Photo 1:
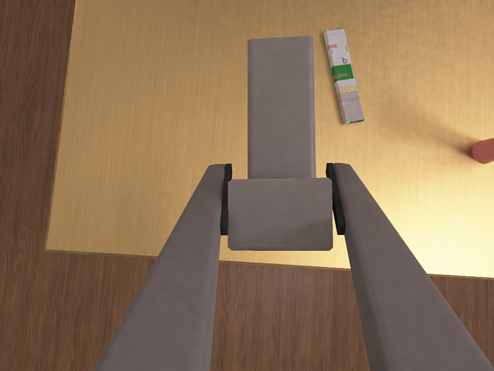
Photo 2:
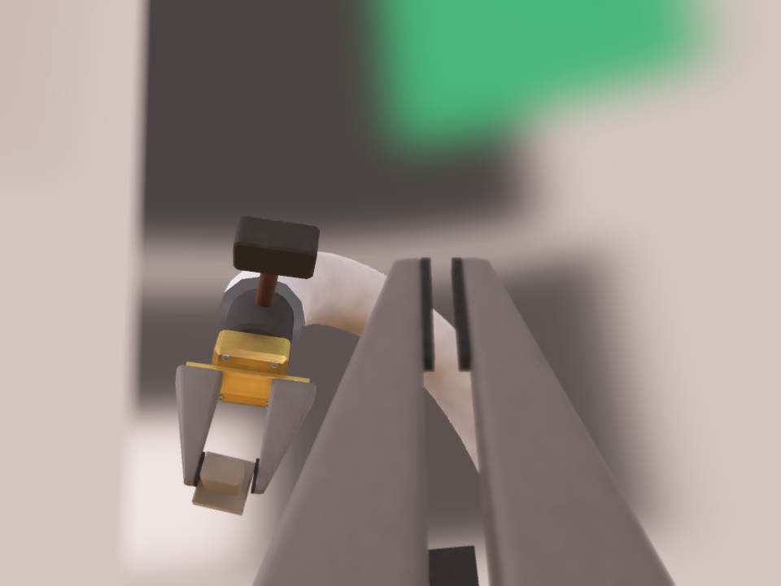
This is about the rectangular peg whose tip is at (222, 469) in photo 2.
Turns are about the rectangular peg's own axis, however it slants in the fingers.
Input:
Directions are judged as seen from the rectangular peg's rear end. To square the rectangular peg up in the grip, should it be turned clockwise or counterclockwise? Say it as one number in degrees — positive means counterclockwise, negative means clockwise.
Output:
-6
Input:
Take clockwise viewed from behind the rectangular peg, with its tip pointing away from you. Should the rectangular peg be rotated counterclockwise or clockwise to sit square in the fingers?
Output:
clockwise
